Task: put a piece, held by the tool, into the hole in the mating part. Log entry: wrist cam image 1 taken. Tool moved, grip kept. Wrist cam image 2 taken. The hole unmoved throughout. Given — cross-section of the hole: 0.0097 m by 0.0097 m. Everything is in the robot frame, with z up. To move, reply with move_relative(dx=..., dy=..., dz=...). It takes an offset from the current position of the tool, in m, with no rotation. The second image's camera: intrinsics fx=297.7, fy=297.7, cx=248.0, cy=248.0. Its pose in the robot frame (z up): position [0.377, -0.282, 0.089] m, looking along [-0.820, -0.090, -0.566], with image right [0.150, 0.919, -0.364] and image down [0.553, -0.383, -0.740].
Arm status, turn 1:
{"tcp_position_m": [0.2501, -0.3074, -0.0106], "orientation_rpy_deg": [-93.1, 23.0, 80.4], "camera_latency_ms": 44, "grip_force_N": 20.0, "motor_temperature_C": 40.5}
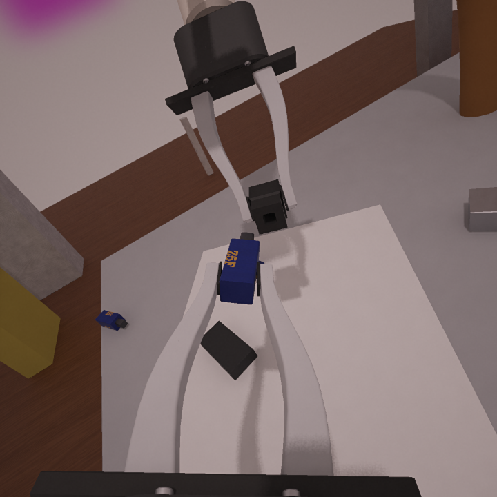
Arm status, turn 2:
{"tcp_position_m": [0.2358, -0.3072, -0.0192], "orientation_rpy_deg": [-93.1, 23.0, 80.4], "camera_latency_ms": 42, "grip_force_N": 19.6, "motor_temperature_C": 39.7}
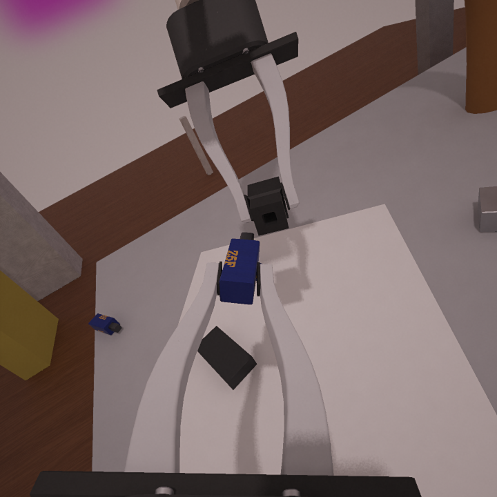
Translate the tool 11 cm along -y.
move_relative(dx=0.0000, dy=-0.1100, dz=0.0000)
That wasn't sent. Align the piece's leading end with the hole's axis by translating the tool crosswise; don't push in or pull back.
move_relative(dx=0.0025, dy=0.0178, dz=0.0031)
